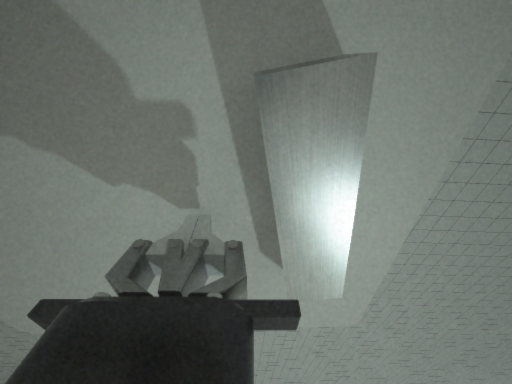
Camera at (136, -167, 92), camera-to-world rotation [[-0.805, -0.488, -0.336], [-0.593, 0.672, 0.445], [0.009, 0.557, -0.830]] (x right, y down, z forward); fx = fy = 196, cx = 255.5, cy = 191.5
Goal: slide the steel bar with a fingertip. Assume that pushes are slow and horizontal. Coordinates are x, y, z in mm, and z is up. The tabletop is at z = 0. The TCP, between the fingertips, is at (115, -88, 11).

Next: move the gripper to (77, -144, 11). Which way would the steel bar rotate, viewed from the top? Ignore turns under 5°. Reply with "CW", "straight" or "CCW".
CW

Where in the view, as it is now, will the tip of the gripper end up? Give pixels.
(324, 190)

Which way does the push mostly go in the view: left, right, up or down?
right

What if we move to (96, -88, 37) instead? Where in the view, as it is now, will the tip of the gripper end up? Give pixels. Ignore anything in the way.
(224, 280)

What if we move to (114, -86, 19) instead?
(198, 238)

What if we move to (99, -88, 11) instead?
(224, 236)
